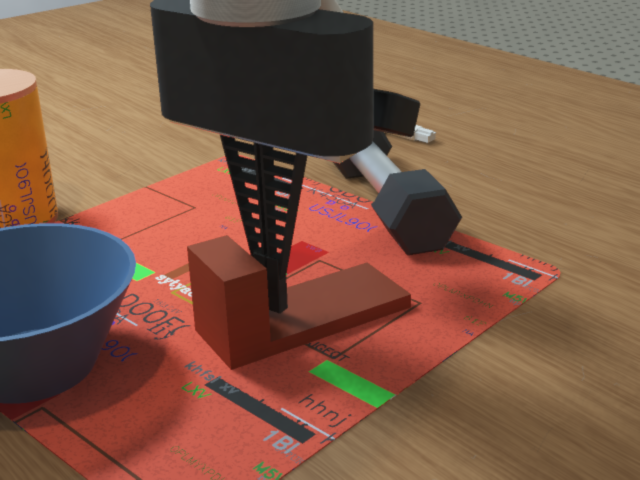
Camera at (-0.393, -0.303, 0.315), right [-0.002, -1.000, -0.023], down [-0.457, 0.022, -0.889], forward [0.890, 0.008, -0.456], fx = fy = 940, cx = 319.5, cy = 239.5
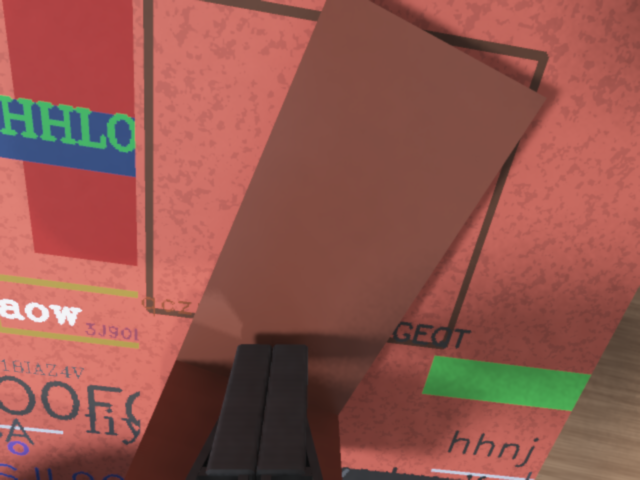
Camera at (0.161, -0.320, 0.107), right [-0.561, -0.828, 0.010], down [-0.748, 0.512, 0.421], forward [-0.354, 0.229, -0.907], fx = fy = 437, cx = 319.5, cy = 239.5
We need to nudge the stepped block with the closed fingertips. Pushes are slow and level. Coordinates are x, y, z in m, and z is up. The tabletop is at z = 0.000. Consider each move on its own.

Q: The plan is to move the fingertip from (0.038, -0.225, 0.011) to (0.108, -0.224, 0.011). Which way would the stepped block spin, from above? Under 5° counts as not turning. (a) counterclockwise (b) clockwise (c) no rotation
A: b

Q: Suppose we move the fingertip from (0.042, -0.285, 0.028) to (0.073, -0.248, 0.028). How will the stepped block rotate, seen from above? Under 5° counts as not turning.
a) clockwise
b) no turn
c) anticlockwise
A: a

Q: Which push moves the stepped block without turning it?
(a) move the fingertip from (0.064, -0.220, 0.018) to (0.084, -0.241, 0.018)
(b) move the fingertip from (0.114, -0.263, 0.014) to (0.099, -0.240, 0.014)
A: (a)
